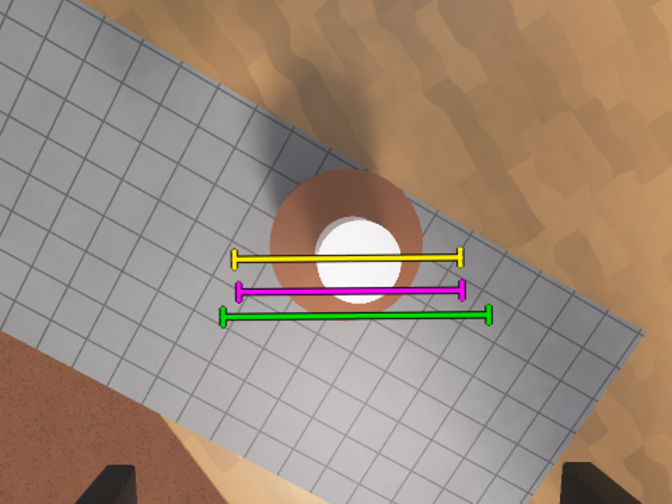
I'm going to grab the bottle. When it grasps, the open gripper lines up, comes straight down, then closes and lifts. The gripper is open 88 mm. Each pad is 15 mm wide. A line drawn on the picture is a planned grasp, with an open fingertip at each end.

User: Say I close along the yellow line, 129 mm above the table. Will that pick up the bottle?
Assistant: Yes
